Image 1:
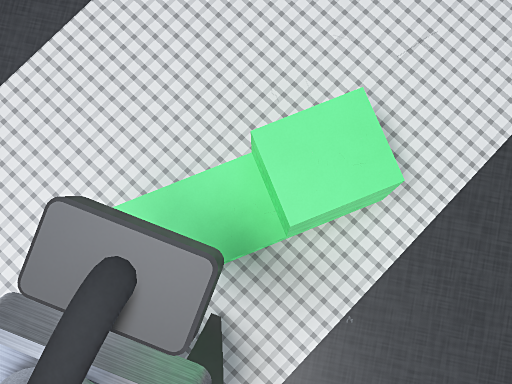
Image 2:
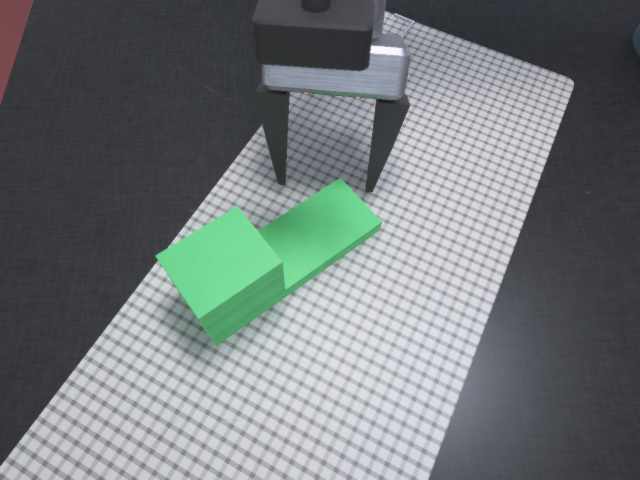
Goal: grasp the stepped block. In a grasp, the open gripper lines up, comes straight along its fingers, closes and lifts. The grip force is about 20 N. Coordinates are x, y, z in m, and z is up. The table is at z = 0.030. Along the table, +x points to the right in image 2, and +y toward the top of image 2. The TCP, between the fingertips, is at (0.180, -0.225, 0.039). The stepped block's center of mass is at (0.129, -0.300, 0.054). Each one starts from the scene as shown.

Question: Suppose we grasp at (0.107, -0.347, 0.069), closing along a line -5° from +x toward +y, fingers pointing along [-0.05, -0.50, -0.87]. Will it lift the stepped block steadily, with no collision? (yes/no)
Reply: no

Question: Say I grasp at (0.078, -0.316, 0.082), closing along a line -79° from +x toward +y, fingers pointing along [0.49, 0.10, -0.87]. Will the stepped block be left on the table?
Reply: Yes.

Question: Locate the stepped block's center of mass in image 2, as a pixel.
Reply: (251, 265)
